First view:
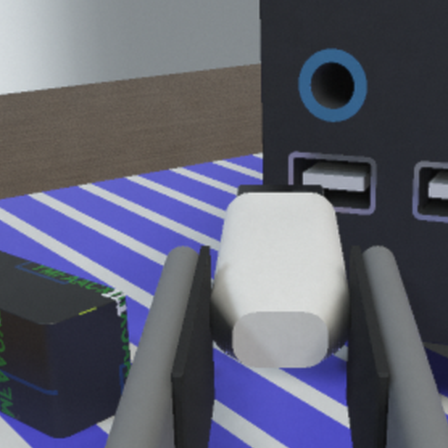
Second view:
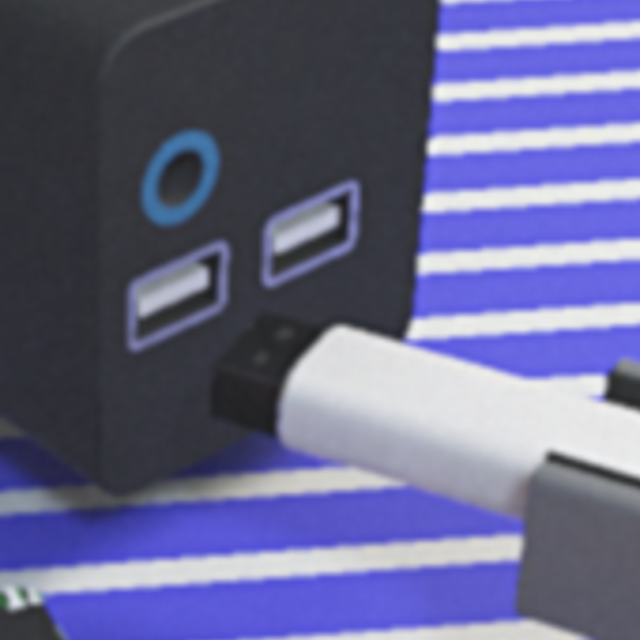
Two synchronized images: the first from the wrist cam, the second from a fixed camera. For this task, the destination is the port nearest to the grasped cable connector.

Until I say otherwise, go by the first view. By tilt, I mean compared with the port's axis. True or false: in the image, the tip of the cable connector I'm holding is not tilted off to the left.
False
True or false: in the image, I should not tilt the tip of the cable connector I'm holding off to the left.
True
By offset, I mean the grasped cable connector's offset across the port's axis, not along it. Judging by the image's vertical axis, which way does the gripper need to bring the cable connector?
Up
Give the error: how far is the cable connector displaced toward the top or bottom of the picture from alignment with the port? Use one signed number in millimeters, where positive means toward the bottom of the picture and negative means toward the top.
+1 mm
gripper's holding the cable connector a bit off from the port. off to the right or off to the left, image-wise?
to the left
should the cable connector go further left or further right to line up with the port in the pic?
further right
